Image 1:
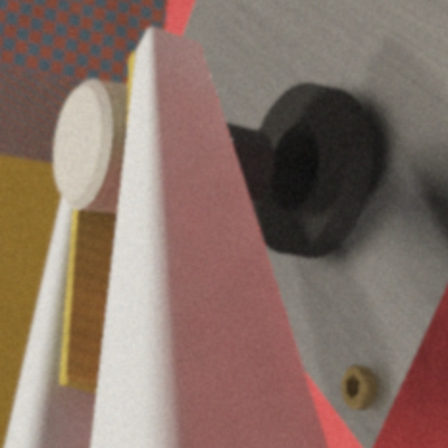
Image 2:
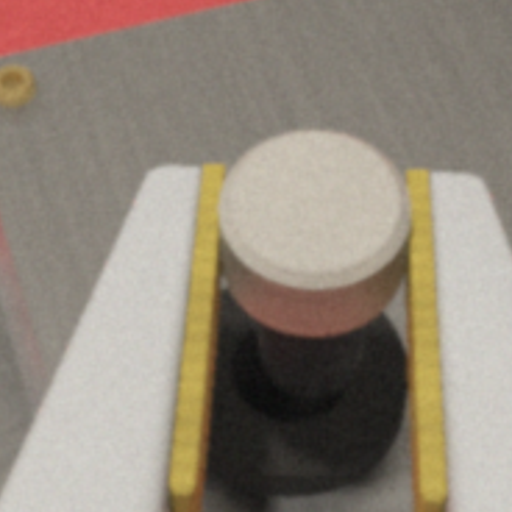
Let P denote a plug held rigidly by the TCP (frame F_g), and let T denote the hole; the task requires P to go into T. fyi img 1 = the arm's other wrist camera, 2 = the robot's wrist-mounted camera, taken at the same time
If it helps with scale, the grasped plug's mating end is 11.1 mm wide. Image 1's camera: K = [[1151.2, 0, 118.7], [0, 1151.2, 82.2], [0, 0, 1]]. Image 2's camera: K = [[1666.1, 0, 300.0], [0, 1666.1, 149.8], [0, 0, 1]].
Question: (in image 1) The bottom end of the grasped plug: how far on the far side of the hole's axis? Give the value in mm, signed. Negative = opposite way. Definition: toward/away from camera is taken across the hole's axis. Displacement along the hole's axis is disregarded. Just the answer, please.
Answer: -3.5
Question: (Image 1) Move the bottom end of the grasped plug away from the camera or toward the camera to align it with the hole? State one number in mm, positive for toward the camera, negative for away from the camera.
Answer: -3.5
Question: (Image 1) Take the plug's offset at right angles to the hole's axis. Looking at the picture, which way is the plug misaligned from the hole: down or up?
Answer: Down
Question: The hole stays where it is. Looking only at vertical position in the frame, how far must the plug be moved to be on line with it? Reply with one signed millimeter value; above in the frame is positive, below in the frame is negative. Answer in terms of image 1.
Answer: +0.8 mm
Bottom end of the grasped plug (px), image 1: [254, 165]
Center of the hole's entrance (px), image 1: [293, 167]
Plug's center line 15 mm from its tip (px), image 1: [149, 152]
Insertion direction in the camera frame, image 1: [0.90, 0.19, 0.40]
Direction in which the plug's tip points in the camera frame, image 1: [0.90, 0.14, 0.42]
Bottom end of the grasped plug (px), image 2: [311, 353]
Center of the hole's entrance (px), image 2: [290, 369]
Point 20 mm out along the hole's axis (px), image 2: [297, 248]
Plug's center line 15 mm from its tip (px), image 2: [313, 265]
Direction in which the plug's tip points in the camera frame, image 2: [-0.01, 0.59, 0.81]
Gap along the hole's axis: 8.1 mm
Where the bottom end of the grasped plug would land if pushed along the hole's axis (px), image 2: [307, 398]
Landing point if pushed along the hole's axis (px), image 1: [307, 176]
